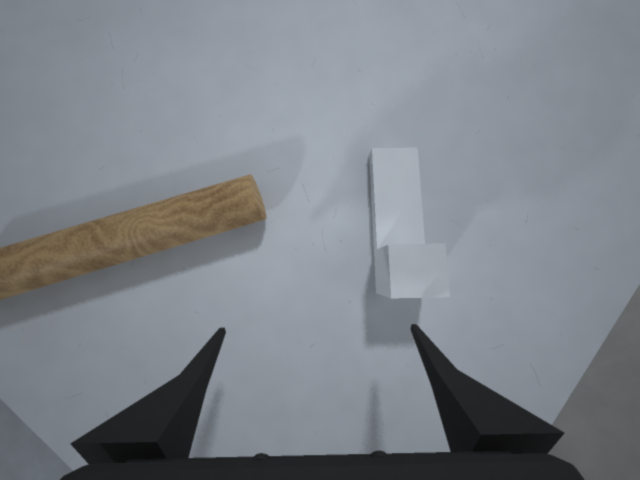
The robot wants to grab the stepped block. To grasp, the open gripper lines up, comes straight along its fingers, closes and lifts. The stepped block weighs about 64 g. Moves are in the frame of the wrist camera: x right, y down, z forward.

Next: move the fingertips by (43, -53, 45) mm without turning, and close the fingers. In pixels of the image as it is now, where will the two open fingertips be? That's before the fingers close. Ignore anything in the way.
(308, 233) and (447, 231)

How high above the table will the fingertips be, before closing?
12 mm

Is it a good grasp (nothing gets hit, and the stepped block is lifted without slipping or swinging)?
Yes
